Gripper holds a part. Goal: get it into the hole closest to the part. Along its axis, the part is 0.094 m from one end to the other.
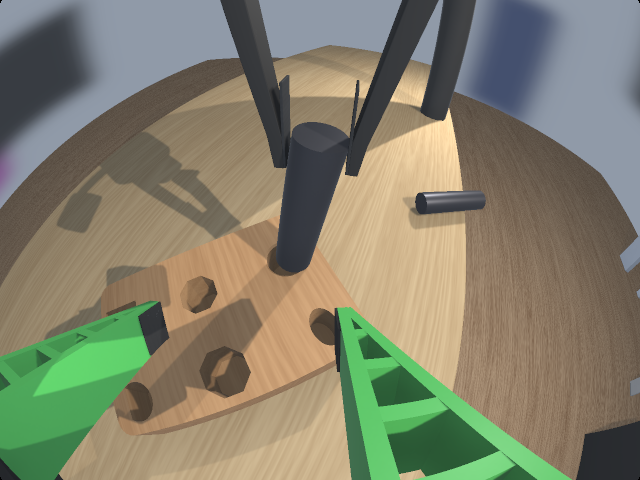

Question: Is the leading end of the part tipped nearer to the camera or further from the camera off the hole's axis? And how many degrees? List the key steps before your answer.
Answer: Leading end at [293, 256]
50 mm back along its center line: [304, 207]
If it were straight, that would be at [289, 204]
The difference has a component of 3.8 px nearer to the camera
At about 1.31 px/mm, that's 3.8 / 1.31 = 2.9 mm
Its top leans asin(2.9 / 50) = 3° that way, so its leading end points further from the camera
Final answer: further, 3°

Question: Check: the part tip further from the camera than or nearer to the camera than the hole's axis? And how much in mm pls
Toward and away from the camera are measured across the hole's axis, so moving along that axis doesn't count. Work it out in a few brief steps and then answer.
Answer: Leading end at [293, 256], hole at [285, 257]
Gap along the axis ≈ 3.4 mm
Pushed straight in, it lands at [293, 259]
Its miss has a component of 2.3 px nearer to the camera
Scale that way ≈ 1.18 px/mm
Offset = 2.3 / 1.18 = 1.9 mm
Final answer: nearer, 1.9 mm

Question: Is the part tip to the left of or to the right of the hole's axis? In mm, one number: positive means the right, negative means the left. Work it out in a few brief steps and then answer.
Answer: Leading end at [293, 256], hole at [285, 257]
Gap along the axis ≈ 3.4 mm
Pushed straight in, it lands at [293, 259]
Its miss has a component of 7.7 px to the right
Scale that way ≈ 1.41 px/mm
Offset = 7.7 / 1.41 = 5.5 mm
Final answer: 5.5
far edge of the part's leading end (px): [292, 242]
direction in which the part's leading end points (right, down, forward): [-0.20, 0.57, 0.79]
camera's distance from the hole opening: 17.6 cm
